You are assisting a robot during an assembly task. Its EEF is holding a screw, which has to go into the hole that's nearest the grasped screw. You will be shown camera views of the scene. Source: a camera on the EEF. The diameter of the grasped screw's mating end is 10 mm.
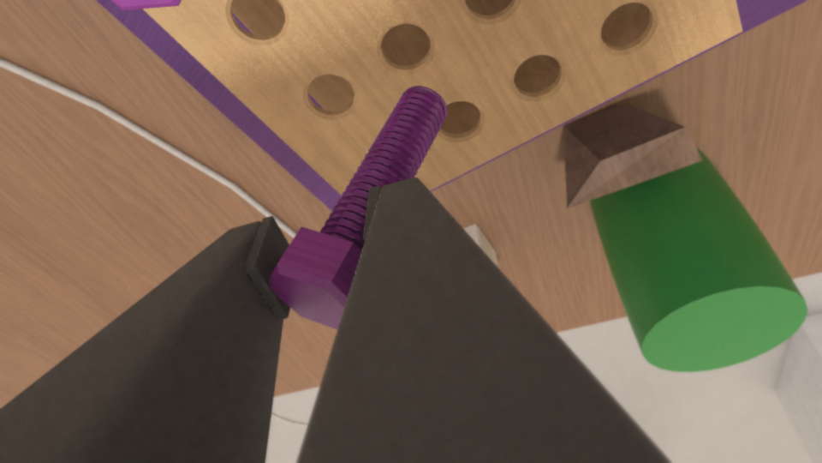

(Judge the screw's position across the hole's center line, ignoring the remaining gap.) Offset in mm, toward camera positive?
-4.7 mm
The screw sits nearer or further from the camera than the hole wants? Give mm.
Further, 4.7 mm.
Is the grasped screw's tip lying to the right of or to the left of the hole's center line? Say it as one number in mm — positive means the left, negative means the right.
-2.8
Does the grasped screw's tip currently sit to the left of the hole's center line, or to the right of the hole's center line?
right
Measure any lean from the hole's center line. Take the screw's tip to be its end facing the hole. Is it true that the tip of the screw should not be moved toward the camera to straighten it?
Yes
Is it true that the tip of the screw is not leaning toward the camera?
No
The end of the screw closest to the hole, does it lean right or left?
It leans right.
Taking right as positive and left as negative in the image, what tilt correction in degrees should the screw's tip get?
-26.0°
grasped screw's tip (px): [425, 104]
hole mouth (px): [406, 49]
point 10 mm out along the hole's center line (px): [408, 75]
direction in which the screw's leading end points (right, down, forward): [0.38, -0.77, 0.52]
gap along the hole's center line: 13.8 mm
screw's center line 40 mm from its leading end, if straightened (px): [443, 257]
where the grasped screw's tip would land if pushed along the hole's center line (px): [420, 67]
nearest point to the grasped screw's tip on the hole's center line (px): [409, 85]
